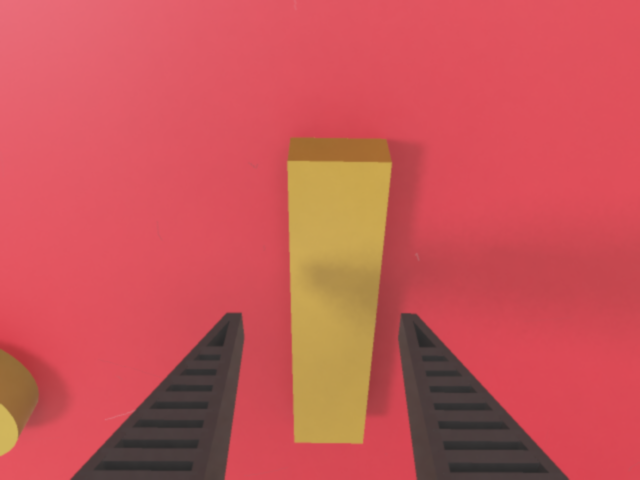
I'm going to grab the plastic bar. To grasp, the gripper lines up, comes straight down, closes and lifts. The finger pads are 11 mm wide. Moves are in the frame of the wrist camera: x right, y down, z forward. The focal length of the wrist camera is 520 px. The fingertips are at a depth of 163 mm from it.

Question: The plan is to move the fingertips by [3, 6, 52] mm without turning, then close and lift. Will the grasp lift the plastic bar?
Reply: Yes
